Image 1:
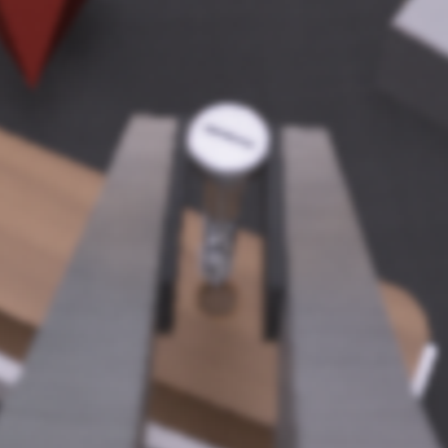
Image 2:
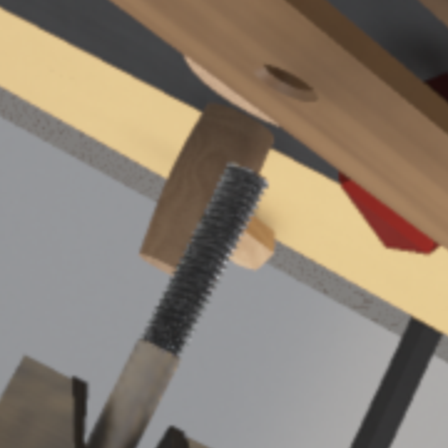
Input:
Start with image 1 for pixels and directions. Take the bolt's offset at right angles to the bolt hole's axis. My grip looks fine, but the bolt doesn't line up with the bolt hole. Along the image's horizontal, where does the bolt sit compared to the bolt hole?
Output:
To the left of it.

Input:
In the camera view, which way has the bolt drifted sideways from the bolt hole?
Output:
To the left
